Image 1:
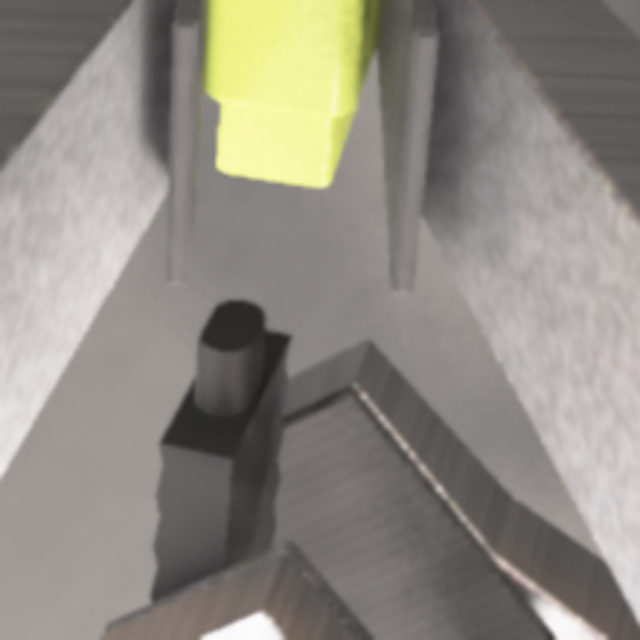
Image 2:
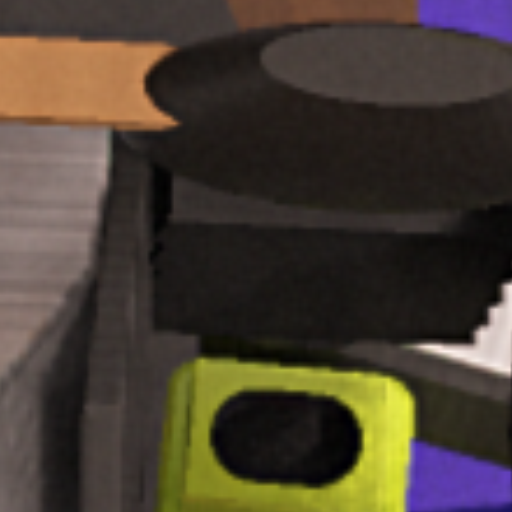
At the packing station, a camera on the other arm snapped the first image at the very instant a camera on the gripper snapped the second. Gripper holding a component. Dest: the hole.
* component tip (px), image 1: (232, 325)
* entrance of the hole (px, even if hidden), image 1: (289, 139)
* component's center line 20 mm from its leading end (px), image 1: (218, 527)
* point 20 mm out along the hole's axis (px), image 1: (275, 350)
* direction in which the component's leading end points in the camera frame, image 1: [0.09, -0.92, -0.38]
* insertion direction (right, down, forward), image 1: [0.08, -0.90, -0.43]
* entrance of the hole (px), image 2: (286, 437)
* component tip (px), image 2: (299, 307)
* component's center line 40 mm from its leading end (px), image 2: (380, 95)
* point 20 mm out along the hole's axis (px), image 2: (292, 366)
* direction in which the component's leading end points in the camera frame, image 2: [-0.13, 0.25, 0.96]
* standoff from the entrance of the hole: 18.2 mm
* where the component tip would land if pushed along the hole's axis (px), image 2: (293, 376)
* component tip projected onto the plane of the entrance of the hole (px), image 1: (242, 132)
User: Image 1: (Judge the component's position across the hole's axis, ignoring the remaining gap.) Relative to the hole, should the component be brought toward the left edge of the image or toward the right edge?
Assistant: It should be brought toward the right edge.
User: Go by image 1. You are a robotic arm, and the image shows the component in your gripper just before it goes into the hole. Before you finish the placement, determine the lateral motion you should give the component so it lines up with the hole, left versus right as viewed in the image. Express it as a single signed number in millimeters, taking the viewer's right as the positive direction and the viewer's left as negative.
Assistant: +3.5 mm
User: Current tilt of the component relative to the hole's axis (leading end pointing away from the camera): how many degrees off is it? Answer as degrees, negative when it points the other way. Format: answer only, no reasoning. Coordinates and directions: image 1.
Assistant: 3
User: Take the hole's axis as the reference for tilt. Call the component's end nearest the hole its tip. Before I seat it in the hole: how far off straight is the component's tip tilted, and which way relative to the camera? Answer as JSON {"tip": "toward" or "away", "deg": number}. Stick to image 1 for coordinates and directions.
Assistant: {"tip": "away", "deg": 3}
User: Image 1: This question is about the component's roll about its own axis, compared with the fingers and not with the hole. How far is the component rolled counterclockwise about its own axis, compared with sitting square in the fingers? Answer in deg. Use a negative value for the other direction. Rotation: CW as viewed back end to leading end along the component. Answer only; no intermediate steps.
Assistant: 0
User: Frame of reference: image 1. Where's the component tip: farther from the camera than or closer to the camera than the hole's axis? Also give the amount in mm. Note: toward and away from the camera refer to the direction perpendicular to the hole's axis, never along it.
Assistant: farther, 0.6 mm
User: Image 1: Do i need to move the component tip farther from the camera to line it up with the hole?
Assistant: no
